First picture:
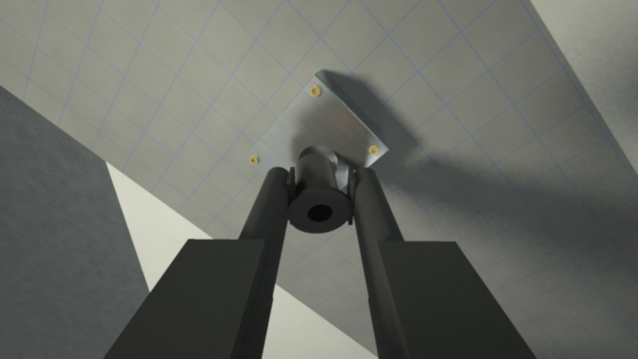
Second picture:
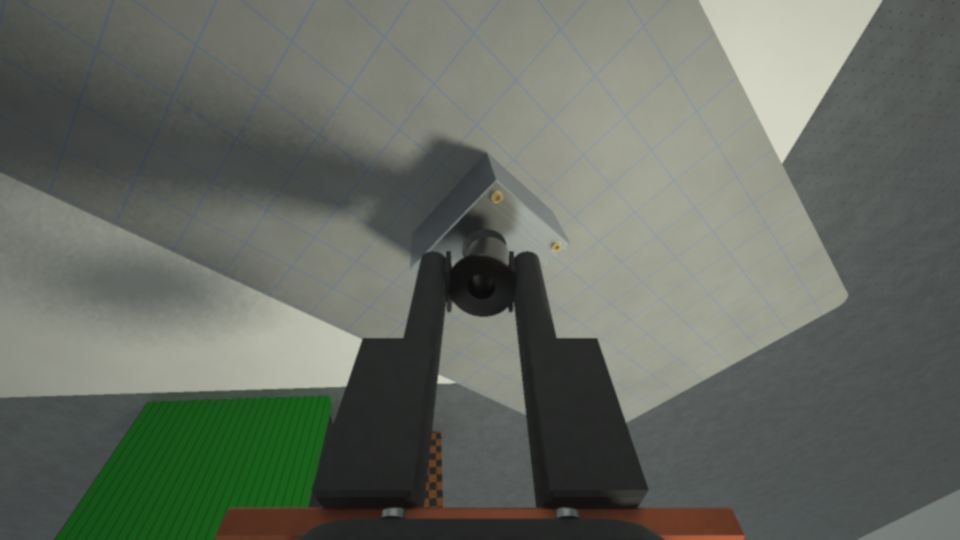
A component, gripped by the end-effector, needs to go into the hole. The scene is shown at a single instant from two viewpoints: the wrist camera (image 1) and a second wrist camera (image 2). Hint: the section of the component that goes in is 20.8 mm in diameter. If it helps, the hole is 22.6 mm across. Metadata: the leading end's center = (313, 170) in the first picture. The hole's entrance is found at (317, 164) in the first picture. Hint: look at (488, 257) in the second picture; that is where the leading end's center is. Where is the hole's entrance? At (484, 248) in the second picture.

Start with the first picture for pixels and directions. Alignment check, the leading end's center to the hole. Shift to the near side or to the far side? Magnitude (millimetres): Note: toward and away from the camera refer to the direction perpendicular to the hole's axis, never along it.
Near side, 0.4 mm

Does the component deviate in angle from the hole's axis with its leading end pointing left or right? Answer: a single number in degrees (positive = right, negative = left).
-16

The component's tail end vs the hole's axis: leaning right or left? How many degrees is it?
Right, 16°

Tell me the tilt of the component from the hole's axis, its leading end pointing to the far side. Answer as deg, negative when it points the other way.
-9
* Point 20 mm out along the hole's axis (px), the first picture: (312, 181)
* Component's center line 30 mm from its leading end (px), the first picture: (319, 212)
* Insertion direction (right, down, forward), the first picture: [0.12, -0.46, 0.88]
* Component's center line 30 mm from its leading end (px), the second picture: (481, 286)
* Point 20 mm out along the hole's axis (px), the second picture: (489, 273)
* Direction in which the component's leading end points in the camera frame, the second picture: [0.11, -0.42, 0.90]
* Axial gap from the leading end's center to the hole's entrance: 7.6 mm
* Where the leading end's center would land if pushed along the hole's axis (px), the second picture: (486, 248)
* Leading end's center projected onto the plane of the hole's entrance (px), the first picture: (315, 164)
